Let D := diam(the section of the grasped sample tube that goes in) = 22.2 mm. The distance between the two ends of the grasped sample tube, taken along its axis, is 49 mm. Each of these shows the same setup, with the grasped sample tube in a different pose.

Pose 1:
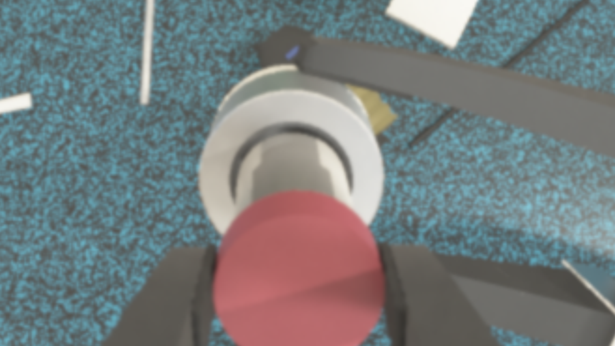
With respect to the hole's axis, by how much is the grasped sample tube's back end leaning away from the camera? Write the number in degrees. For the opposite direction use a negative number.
2
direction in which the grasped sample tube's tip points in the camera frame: [-0.04, -0.49, 0.87]

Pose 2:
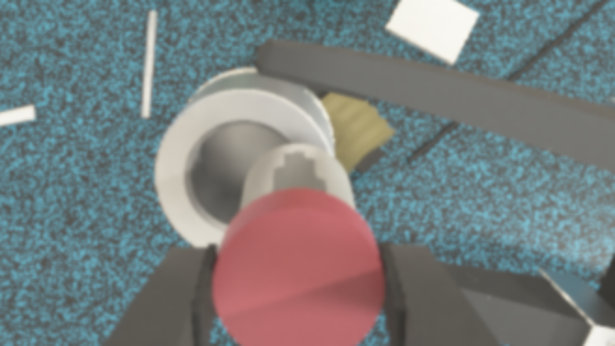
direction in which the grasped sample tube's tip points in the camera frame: [-0.01, -0.43, 0.90]

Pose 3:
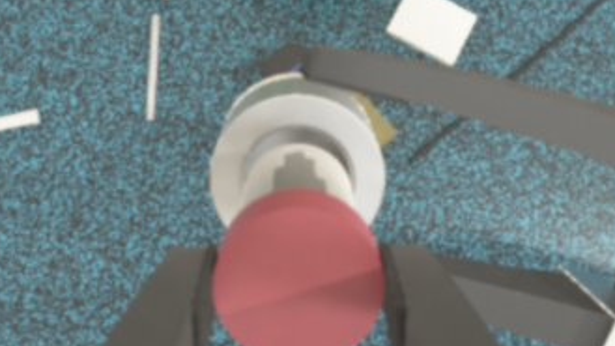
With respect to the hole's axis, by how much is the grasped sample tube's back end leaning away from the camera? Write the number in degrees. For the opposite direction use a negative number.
0
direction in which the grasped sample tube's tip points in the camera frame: [-0.01, -0.43, 0.90]

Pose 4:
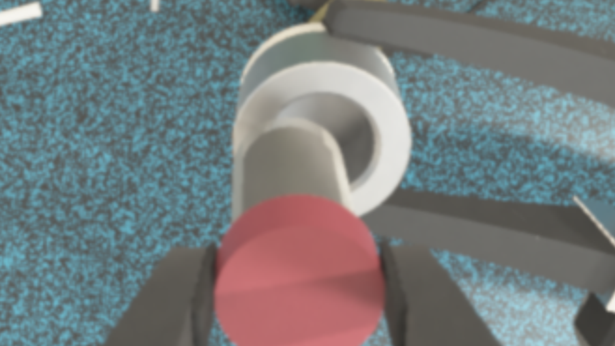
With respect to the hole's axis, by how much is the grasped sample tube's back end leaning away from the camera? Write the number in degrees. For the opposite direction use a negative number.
-1
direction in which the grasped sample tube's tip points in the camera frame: [-0.06, -0.58, 0.82]

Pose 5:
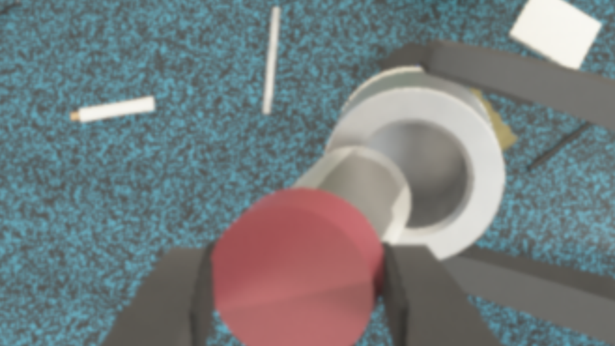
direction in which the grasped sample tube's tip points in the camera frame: [0.27, -0.41, 0.87]

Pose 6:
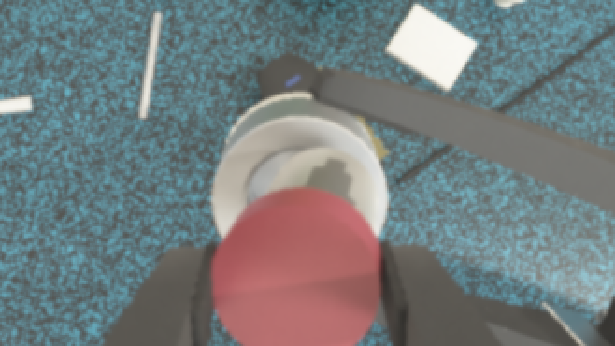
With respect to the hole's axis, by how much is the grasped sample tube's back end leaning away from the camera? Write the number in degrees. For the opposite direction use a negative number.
-1
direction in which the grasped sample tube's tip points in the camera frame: [0.12, -0.41, 0.91]
